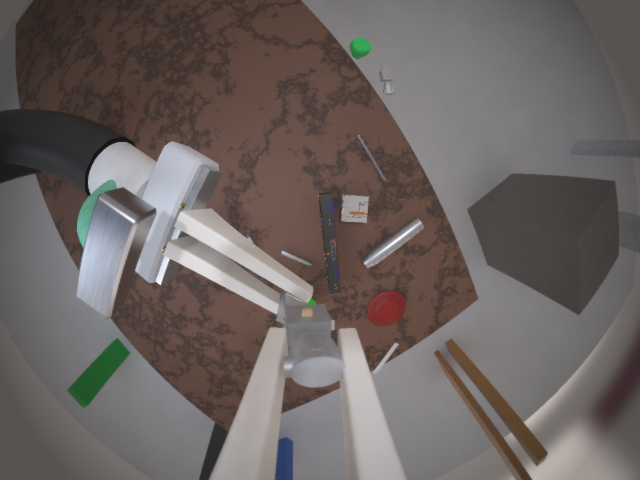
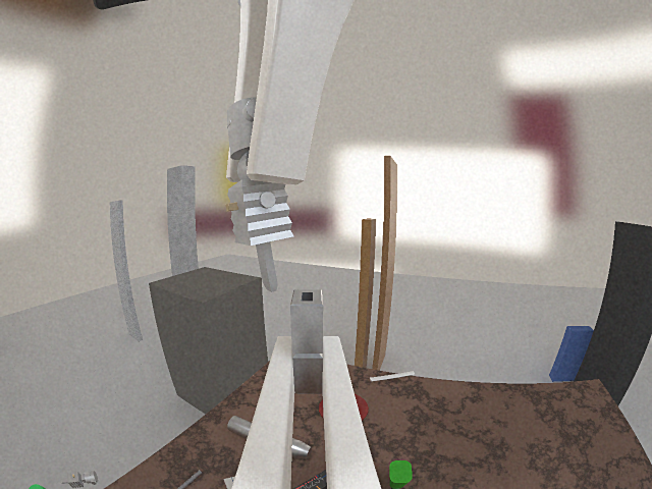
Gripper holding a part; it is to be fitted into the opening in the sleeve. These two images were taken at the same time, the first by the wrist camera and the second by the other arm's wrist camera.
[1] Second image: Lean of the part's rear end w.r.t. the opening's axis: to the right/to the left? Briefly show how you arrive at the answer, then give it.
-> Tip at (271, 290)
50 mm back along its center line: (248, 140)
If it were straight, that would be at (270, 137)
The difference has a component of 21.9 px to the left
At about 3.05 px/mm, that's 21.9 / 3.05 = 7.2 mm
Its rear end leans asin(7.2 / 50) = 8° that way, so its tip points to the right
Answer: left

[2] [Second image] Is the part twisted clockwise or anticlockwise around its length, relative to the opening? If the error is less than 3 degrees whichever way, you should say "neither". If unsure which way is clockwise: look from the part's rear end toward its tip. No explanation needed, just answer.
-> anticlockwise

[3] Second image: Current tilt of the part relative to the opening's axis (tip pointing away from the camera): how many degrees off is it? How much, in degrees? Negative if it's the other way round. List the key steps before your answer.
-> If it were straight, the part would be seen about 71° from end-on
It's seen about 73° from end-on
Its rear end leans 73 - 71 = 2° further from the camera, so its tip points nearer to the camera
Answer: -2
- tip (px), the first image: (301, 305)
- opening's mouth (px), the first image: (291, 320)
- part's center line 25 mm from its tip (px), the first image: (306, 325)
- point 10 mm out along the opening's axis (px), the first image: (290, 329)
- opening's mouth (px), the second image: (307, 296)
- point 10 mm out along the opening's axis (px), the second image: (307, 267)
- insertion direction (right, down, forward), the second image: [-0.01, 0.99, 0.16]
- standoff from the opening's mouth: 2.2 mm
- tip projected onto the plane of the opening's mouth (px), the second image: (271, 296)
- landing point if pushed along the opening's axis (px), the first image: (301, 304)

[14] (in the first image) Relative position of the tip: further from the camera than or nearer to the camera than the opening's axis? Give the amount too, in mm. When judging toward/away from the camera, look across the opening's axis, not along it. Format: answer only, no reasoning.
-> 10.8 mm nearer

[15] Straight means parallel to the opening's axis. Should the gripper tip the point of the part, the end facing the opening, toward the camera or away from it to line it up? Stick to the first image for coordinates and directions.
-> Toward the camera

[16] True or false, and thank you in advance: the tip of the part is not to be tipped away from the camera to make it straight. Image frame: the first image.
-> True
